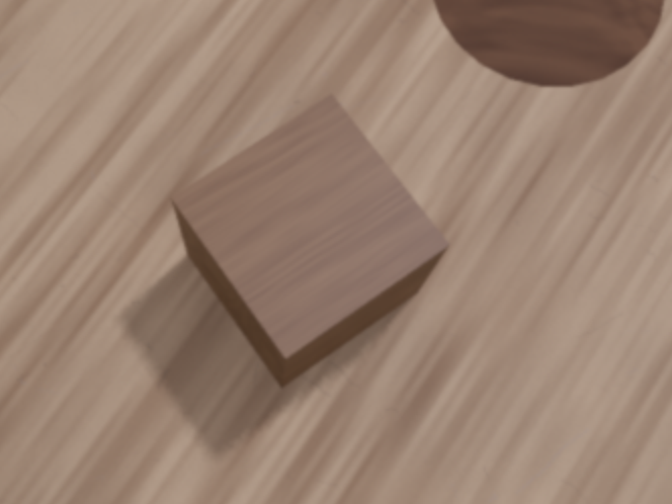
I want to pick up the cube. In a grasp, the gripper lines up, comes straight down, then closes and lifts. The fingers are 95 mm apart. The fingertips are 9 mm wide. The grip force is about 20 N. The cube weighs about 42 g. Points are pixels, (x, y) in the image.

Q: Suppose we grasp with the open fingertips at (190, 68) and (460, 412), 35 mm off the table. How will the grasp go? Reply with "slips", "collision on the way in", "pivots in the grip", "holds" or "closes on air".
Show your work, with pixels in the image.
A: Way in: clear.
The fingers overlap it by 6 mm from their tips.
Width at the pads: 41 mm
Once gripped, the pads press on it head-on.
Weight: about 42 g
Center of mass: (305, 250), 2 mm horizontally from the middle of where it's gripped
The pads can hold that.
Answer: holds
